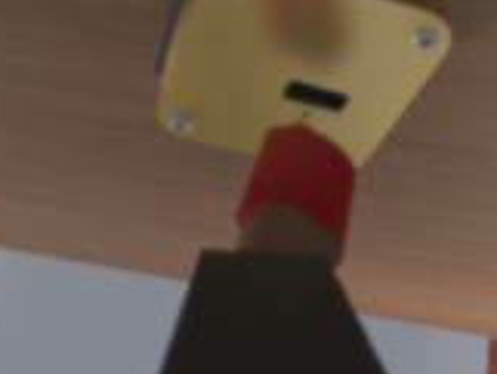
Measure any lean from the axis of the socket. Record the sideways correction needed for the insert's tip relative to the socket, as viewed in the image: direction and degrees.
Left, 9°

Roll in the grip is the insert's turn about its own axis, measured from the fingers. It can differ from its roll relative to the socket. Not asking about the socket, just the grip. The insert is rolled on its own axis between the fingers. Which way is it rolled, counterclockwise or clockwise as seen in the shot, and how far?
Clockwise, 30°

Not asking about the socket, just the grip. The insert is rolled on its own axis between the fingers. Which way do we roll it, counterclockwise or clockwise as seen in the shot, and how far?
Counterclockwise, 30°

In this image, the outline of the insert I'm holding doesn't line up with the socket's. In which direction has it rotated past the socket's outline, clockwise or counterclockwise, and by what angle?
Clockwise, 18°.

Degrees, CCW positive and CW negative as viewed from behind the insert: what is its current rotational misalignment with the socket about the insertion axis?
-18°

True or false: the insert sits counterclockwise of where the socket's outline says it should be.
False.

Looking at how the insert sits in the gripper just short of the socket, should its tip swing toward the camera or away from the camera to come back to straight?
Its tip should swing 8° toward the camera.
